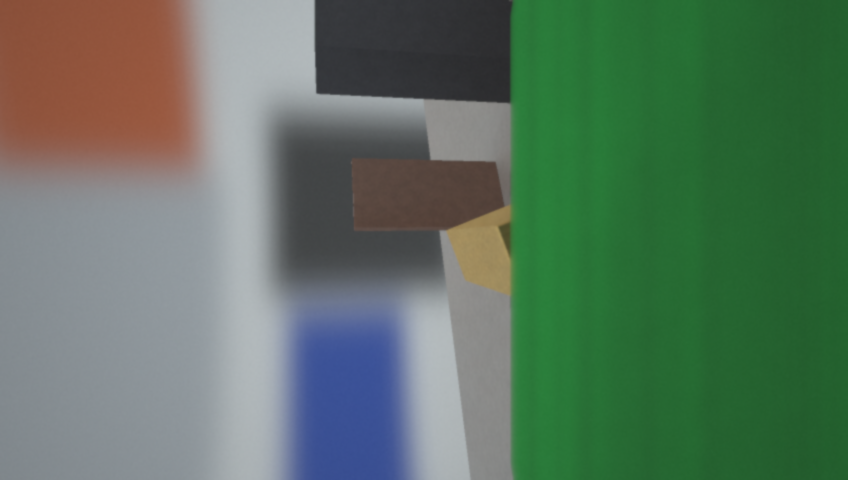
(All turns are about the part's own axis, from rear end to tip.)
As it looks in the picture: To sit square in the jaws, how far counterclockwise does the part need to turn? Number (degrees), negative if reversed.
-22
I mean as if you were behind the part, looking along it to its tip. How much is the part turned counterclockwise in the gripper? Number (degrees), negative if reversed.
22
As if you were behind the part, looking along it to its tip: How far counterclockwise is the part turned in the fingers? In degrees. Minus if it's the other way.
22
